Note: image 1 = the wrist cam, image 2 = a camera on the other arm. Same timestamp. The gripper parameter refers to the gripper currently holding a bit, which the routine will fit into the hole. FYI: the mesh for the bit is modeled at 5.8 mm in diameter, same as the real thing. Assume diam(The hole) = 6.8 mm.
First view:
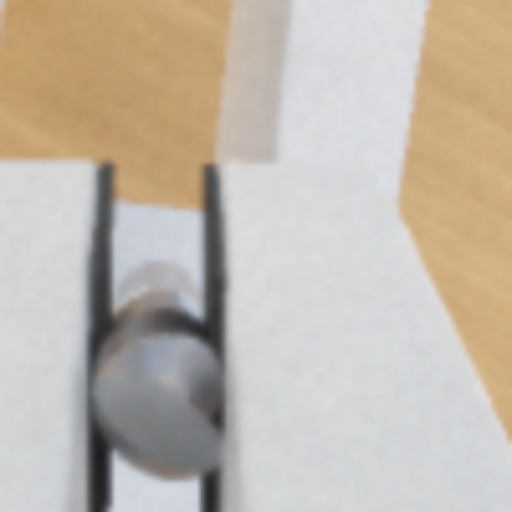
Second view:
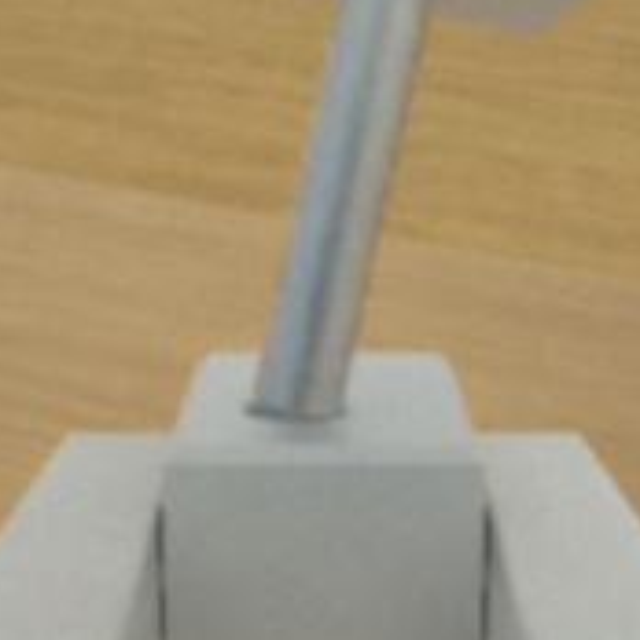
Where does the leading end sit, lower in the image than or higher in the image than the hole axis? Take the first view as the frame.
higher
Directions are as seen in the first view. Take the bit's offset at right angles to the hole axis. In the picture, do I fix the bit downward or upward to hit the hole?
Fix it downward in the picture.
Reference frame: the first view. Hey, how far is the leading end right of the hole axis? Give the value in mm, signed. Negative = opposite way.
0.5
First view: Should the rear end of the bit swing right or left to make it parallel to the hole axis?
right
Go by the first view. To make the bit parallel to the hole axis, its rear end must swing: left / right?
right
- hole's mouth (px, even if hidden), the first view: (149, 353)
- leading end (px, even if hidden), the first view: (158, 302)
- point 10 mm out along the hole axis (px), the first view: (183, 366)
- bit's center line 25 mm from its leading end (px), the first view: (158, 334)
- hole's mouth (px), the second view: (296, 406)
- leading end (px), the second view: (294, 411)
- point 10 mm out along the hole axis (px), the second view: (295, 258)
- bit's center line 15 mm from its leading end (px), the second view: (345, 181)
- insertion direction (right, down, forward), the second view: [0.00, 0.98, 0.20]
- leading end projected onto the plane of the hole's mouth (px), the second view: (294, 420)
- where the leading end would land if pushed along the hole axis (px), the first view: (156, 302)
